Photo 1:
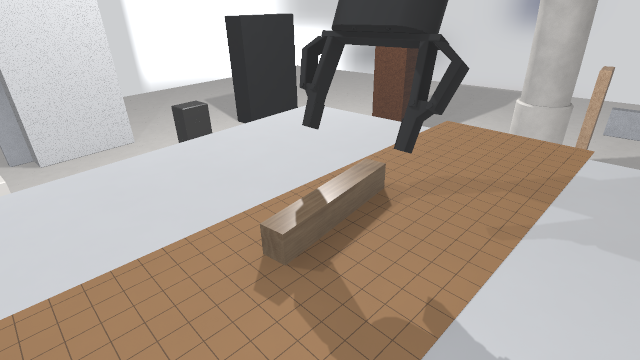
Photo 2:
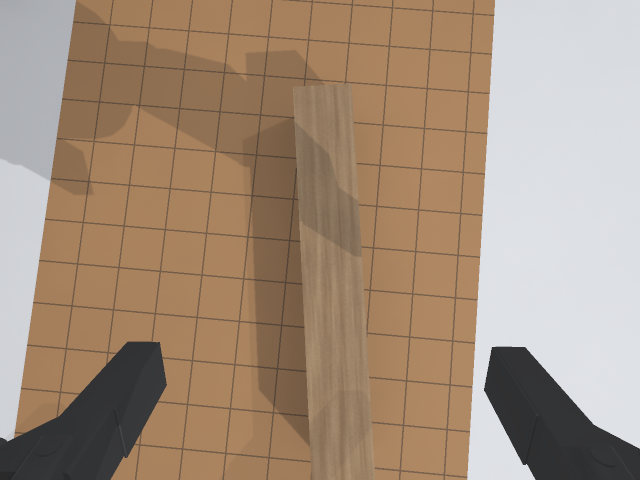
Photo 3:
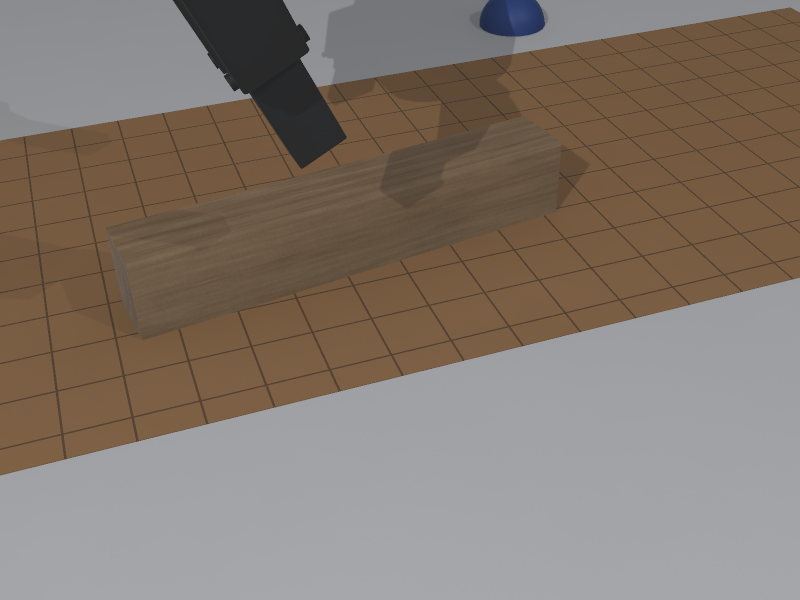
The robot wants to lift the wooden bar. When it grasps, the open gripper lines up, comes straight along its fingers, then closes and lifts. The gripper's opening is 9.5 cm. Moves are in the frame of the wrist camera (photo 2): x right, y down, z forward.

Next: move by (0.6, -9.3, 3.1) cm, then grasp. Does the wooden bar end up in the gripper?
No.

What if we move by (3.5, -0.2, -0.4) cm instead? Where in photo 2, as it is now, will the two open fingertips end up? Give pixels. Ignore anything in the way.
(282, 361) and (619, 366)

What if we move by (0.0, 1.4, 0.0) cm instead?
(163, 412) and (487, 417)
